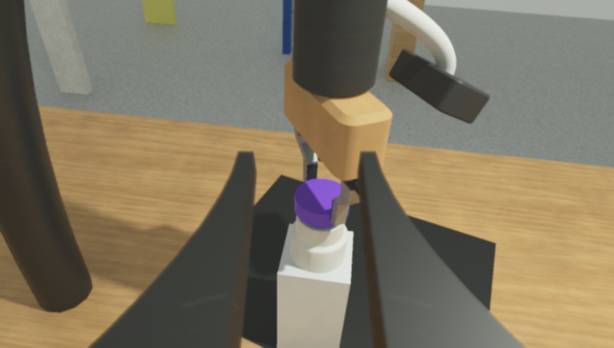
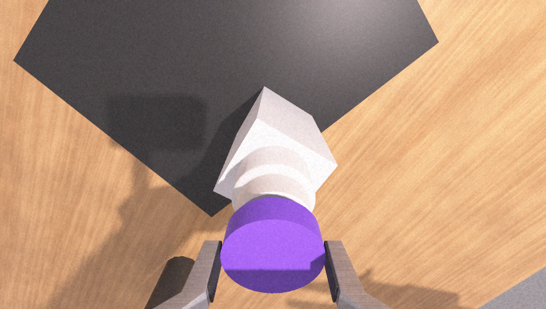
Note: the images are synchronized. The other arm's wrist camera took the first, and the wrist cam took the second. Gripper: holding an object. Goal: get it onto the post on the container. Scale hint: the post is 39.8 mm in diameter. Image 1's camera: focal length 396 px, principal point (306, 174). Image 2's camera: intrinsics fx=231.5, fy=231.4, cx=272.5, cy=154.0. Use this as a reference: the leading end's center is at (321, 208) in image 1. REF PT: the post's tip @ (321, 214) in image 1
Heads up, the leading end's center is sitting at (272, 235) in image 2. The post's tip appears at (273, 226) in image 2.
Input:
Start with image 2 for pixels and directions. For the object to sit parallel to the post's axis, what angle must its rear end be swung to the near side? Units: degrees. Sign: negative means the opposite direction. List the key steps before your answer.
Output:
Leading end at (272, 235)
10 mm back along its center line: (272, 252)
If it were straight, that would be at (272, 252)
The difference has a component of 0.1 px to the far side
At about 1.68 px/mm, that's 0.1 / 1.68 = 0.1 mm
Its rear end leans asin(0.1 / 10) = 1° that way, so its leading end points to the near side
=> 1
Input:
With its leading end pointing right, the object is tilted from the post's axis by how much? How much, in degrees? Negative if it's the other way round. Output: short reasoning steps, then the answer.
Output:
Leading end at (272, 235)
10 mm back along its center line: (272, 252)
If it were straight, that would be at (272, 252)
The difference has a component of 0.1 px right
At about 2.34 px/mm, that's 0.1 / 2.34 = 0.0 mm
Its rear end leans asin(0.0 / 10) = 0° that way
=> 0
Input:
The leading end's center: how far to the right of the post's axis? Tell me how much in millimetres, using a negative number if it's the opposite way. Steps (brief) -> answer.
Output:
Leading end at (272, 235), post at (273, 226)
Gap along the axis ≈ 5.7 mm
Pushed straight on, it lands at (273, 226)
Its miss has a component of 0.3 px left
Scale that way ≈ 2.04 px/mm
Offset = 0.3 / 2.04 = 0.1 mm
=> -0.1
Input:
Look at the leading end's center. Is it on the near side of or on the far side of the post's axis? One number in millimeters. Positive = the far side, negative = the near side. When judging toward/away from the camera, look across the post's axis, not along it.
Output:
0.0
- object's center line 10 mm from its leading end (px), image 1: (322, 199)
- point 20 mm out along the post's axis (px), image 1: (322, 195)
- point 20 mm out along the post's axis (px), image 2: (273, 261)
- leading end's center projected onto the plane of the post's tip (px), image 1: (321, 213)
